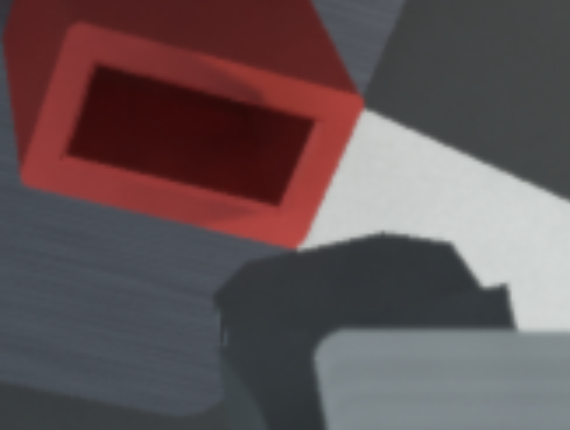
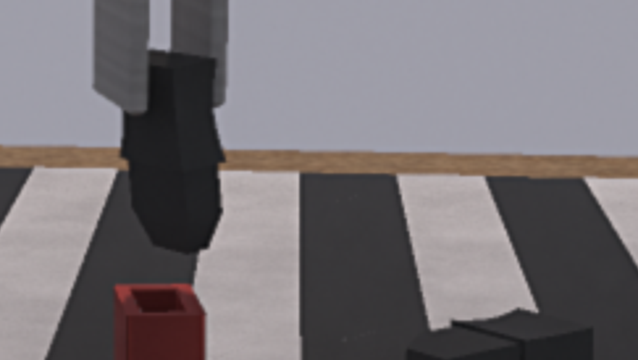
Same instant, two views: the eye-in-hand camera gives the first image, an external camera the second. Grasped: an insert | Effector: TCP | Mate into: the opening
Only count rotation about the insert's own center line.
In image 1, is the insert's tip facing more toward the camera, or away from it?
Away

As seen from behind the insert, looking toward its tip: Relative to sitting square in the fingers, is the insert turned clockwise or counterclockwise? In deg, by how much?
Counterclockwise, 10°

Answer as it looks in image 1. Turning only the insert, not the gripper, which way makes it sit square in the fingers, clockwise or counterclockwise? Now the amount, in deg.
Clockwise, 10°

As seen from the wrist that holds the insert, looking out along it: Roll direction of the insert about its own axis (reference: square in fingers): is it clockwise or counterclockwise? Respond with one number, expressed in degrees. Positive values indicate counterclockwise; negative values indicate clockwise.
10

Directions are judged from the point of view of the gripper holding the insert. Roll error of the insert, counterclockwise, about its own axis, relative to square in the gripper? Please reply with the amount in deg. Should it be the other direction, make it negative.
10
